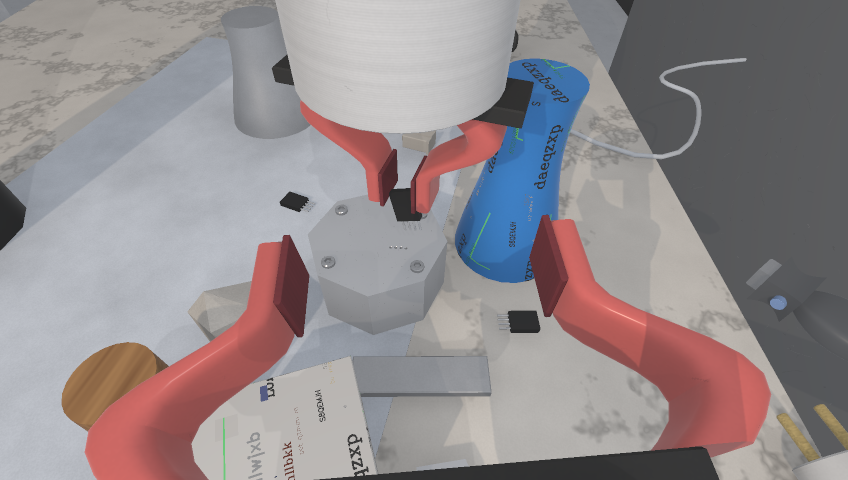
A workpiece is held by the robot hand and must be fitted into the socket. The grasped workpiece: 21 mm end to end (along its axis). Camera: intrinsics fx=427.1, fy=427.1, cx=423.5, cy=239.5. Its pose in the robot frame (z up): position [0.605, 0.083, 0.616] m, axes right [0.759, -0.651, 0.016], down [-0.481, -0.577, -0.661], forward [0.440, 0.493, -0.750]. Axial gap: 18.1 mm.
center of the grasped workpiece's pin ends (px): (413, 229)
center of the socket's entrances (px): (398, 247)
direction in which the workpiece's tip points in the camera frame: [0.23, 0.80, 0.55]
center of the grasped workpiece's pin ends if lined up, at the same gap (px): (397, 222)
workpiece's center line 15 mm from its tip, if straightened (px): (412, 206)
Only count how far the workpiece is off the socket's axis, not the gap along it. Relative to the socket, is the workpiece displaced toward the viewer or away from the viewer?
Toward the viewer
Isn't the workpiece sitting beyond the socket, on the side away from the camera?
No
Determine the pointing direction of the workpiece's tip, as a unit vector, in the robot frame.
[0.03, -0.34, -0.94]
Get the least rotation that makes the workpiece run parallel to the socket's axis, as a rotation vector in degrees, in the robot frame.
[20, 2, 0]
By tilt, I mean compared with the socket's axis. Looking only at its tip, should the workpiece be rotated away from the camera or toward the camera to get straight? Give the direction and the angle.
Away from the camera, 15°
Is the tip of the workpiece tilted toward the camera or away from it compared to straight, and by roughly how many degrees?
Toward the camera, 15°
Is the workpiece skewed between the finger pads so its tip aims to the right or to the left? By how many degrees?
right, 18°
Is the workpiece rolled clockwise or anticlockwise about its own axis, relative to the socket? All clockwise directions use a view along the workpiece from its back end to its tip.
clockwise
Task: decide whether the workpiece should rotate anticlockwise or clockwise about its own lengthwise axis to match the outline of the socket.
anticlockwise
